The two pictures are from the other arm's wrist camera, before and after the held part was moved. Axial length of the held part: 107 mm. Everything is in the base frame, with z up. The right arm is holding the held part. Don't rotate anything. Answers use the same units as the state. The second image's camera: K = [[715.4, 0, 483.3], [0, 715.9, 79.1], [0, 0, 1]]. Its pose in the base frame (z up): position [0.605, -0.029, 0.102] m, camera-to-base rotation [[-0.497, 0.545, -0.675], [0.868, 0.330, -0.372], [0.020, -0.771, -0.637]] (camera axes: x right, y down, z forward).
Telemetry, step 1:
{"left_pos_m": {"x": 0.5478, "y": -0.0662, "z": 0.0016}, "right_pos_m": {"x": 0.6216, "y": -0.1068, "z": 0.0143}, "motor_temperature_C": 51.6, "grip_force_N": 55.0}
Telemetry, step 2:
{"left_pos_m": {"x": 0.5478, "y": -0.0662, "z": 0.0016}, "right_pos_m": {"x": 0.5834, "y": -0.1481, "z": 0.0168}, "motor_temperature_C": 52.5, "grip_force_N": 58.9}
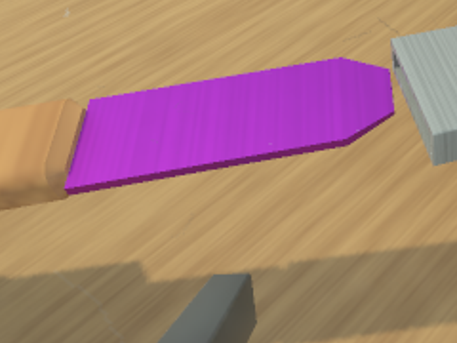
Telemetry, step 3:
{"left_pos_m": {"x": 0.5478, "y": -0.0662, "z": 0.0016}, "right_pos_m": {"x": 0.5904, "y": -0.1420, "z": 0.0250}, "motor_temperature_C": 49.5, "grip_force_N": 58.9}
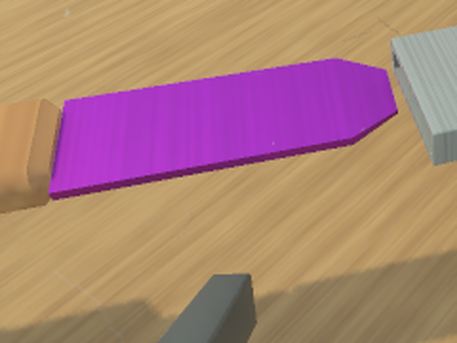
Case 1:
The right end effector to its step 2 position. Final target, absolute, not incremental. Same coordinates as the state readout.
{"x": 0.5834, "y": -0.1481, "z": 0.0168}
